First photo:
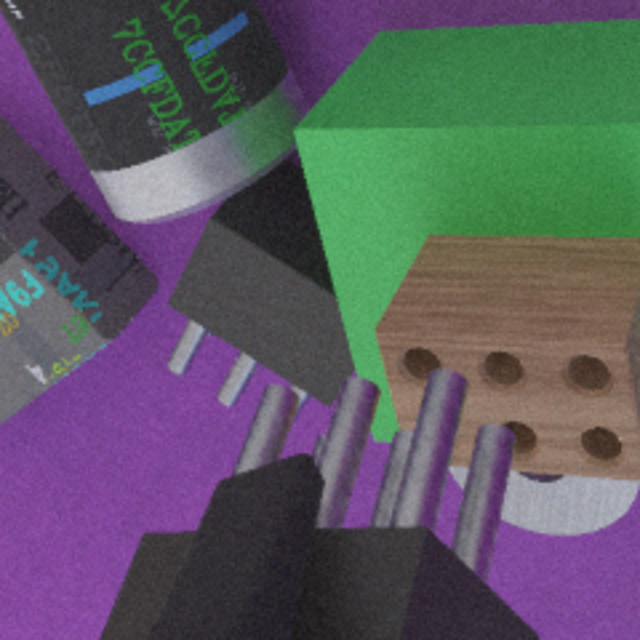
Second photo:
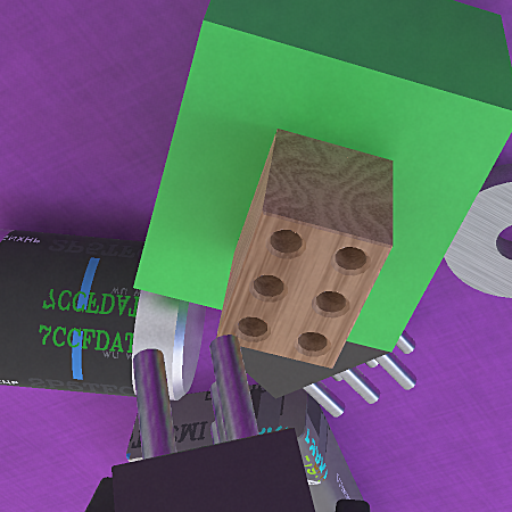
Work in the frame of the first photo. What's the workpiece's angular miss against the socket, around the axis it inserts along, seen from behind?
13 degrees counterclockwise
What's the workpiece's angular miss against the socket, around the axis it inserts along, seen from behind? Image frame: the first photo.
13 degrees counterclockwise
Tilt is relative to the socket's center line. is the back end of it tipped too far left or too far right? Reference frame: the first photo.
right
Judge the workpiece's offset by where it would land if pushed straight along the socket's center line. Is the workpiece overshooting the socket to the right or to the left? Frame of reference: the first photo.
left
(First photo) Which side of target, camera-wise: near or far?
Near.
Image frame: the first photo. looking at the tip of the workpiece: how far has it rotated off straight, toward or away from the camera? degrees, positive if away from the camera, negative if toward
-17°
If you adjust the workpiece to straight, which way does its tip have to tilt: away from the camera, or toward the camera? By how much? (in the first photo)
Away from the camera, 17 degrees
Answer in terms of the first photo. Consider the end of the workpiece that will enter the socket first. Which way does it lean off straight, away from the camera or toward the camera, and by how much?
Toward the camera, 17°
